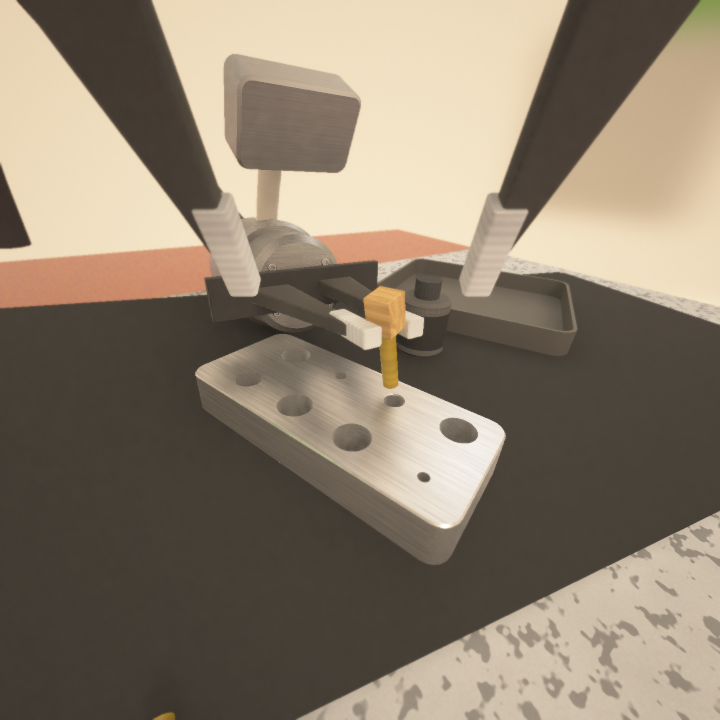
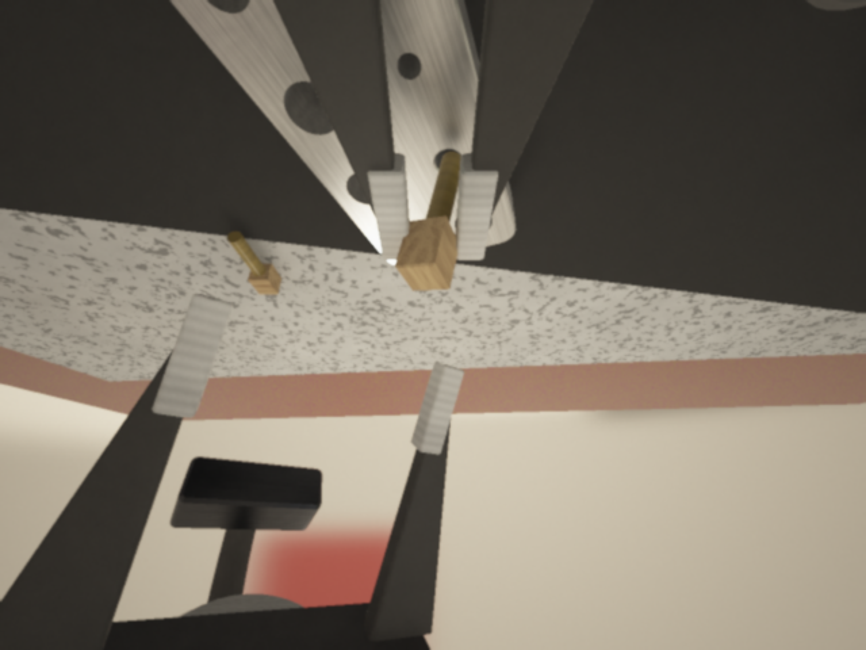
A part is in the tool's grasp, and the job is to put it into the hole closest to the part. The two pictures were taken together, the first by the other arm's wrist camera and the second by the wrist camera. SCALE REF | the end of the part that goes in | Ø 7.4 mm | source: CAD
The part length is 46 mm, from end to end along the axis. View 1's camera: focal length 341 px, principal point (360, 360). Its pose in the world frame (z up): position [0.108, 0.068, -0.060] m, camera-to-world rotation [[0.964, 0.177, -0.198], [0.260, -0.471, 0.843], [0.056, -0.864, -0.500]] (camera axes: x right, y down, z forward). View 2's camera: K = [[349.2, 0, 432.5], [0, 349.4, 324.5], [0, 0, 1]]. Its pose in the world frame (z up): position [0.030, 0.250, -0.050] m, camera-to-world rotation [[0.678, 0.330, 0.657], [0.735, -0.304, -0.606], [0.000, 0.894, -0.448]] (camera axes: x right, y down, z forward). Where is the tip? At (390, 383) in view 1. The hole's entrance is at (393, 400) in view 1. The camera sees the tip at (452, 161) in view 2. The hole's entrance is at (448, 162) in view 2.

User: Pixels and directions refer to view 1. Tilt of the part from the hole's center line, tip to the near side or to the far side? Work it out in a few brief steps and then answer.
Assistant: Tip at (390, 383)
30 mm back along its center line: (386, 329)
If it were straight, that would be at (397, 325)
The difference has a component of 4.1 px to the near side
At about 0.97 px/mm, that's 4.1 / 0.97 = 4.2 mm
Its tail end leans asin(4.2 / 30) = 8° that way, so its tip points to the far side
=> far side
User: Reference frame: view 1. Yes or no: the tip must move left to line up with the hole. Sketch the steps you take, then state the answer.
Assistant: Tip at (390, 383), hole at (393, 400)
Gap along the axis ≈ 5.9 mm
Pushed straight in, it lands at (389, 394)
Its miss has a component of 5.0 px left
Scale that way ≈ 2.12 px/mm
Offset = 5.0 / 2.12 = 2.4 mm
=> no
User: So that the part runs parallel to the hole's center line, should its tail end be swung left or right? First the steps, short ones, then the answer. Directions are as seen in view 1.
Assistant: Tip at (390, 383)
30 mm back along its center line: (386, 329)
If it were straight, that would be at (397, 325)
The difference has a component of 10.3 px left
At about 2.37 px/mm, that's 10.3 / 2.37 = 4.3 mm
Its tail end leans asin(4.3 / 30) = 8° that way, so its tip points right
=> right
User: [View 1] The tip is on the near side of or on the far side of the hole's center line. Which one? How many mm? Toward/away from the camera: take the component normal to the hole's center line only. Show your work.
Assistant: View 1: tip at (390, 383), hole at (393, 400)
View 2: tip at (452, 161), hole at (448, 162)
Let g be the gap along the axis, d the offset away from view 1's camera, and s the offset to the right in view 1
s ≈ -2.4 mm
In view 1 it looks 7.4 mm out along the axis: 0.81 g + 0.59 d + 0.01 s = 7.4
In view 2 it looks -0.1 mm out along the axis: 0.62 g - 0.56 d + 0.55 s = -0.1
Solving: g = 6.0 mm, d = 4.4 mm
=> far side, 4.4 mm
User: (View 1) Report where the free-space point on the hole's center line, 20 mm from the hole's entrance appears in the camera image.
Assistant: (398, 363)
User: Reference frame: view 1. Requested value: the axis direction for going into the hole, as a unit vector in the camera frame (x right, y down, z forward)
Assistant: [-0.06, 0.86, 0.50]
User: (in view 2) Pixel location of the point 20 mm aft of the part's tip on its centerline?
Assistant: (441, 206)
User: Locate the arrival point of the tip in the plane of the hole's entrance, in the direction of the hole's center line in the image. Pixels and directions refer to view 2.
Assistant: (452, 149)
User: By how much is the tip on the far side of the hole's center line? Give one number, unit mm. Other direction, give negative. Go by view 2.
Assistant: -4.8
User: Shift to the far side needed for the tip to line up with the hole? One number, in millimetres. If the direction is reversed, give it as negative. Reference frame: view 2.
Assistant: 4.8
